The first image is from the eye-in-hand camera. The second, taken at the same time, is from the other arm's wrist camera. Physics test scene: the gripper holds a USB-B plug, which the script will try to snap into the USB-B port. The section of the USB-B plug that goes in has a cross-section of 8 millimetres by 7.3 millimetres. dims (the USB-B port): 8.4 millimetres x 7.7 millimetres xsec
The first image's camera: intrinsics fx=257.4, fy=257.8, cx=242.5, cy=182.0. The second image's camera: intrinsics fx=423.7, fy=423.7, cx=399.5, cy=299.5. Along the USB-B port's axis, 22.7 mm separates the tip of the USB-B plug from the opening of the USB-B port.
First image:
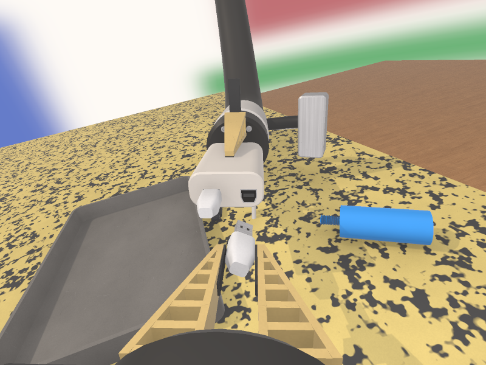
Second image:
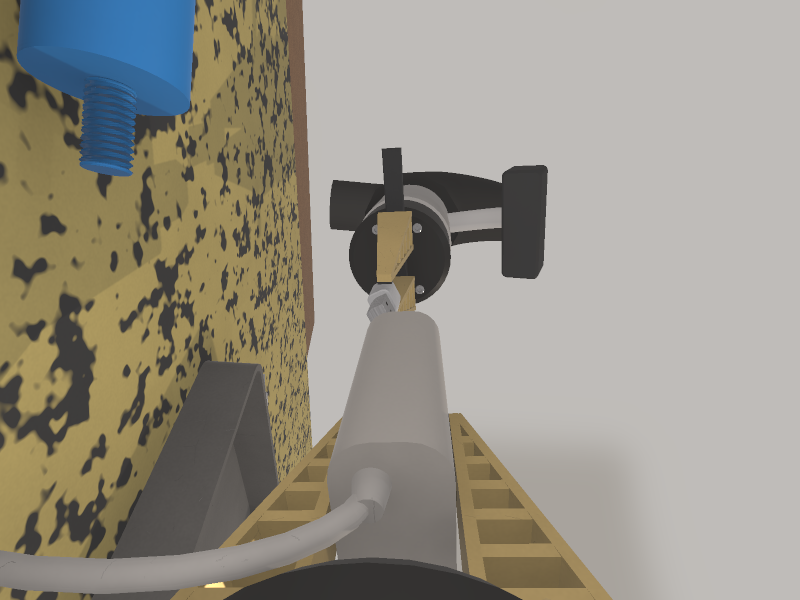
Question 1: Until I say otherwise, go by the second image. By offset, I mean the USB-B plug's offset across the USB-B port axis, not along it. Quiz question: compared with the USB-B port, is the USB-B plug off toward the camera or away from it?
Away from it
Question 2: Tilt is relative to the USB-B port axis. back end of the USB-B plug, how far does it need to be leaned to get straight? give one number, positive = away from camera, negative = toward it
+1.7°
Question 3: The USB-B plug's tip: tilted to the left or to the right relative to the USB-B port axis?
Left
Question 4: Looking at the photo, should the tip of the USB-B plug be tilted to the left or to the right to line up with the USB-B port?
To the right.
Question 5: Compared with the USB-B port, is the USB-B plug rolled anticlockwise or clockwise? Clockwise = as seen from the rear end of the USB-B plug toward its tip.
Clockwise
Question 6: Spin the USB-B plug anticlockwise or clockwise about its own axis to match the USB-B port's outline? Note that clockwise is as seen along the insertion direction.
Anticlockwise
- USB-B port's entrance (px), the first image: [248, 196]
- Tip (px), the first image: [242, 227]
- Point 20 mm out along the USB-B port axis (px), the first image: [247, 214]
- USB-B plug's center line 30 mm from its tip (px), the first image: [239, 267]
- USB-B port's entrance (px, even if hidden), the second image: [392, 336]
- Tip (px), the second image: [378, 317]
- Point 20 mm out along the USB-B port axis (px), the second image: [395, 313]
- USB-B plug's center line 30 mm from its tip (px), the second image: [387, 289]
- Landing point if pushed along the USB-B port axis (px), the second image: [372, 344]
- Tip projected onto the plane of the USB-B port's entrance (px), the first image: [244, 206]
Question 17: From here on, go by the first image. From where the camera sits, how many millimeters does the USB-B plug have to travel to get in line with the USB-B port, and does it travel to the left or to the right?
2 mm, to the right
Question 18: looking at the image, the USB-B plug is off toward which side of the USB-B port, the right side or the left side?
the left side
